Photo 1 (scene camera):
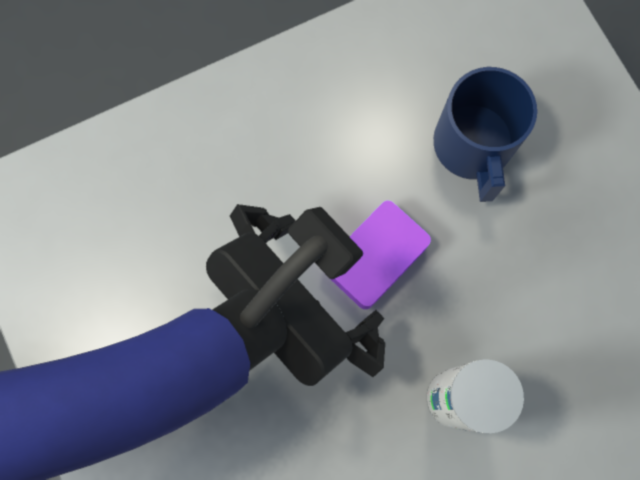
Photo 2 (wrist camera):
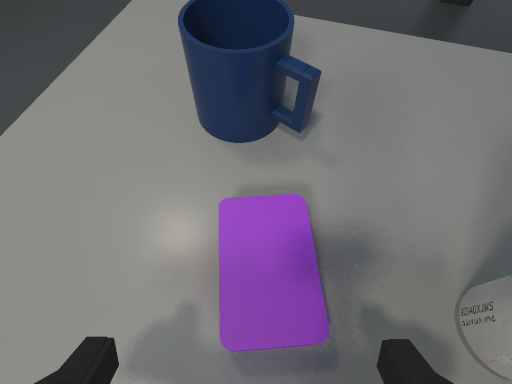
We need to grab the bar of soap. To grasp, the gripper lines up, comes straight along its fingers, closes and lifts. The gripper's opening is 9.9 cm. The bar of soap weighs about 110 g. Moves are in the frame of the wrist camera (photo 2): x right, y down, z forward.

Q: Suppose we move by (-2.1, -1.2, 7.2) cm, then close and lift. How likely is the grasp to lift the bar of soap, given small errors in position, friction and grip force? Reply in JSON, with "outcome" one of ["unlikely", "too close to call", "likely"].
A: {"outcome": "unlikely"}
